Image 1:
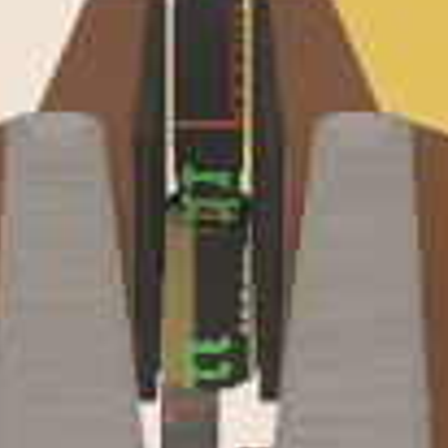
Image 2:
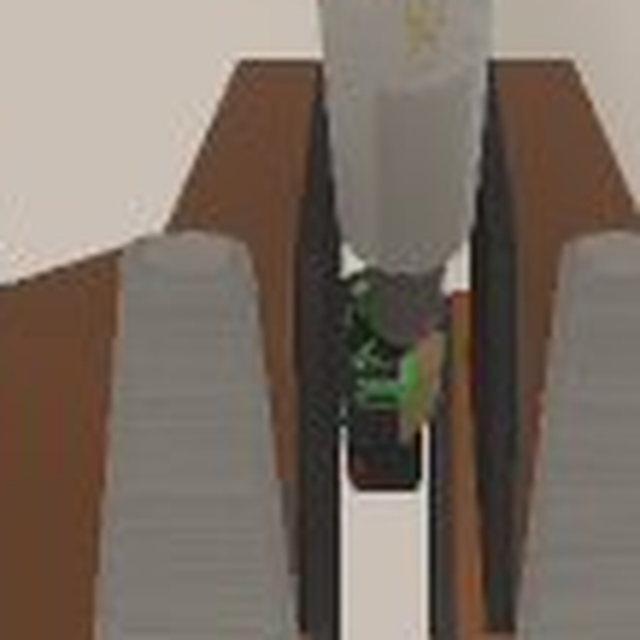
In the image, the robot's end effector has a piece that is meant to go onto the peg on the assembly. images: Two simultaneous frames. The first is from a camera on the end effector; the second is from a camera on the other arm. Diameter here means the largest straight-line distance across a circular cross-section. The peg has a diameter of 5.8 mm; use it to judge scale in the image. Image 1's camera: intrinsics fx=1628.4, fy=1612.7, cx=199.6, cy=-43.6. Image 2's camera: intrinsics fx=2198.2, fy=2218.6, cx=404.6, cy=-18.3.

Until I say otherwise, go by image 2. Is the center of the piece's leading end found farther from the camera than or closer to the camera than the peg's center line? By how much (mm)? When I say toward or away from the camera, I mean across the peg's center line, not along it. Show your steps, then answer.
Image 2: leading end at (381, 325), peg at (405, 310)
Image 1: leading end at (208, 367), peg at (189, 376)
Let g be the gap along the axis, d the offset away from image 2's camera, and s the offset to the right in image 2
s ≈ -1.9 mm
In image 2 it looks 1.1 mm out along the axis: 0.29 g - 0.96 d - 0.02 s = 1.1
In image 1 it looks 0.9 mm out along the axis: 0.86 g + 0.52 d + 0.02 s = 0.9
Solving: g = 1.5 mm, d = -0.7 mm
So: Closer, 0.7 mm

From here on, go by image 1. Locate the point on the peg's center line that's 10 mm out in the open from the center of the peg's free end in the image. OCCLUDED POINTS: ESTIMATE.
(189, 287)

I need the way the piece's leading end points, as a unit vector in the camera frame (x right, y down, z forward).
[0.00, 0.96, 0.28]

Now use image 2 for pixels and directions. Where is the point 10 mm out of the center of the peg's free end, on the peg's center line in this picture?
(405, 346)

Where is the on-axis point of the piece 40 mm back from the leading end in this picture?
(385, 446)

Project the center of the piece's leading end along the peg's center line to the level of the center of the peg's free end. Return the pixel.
(381, 319)

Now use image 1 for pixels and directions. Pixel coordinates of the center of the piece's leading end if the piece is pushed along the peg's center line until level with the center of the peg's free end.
(208, 380)
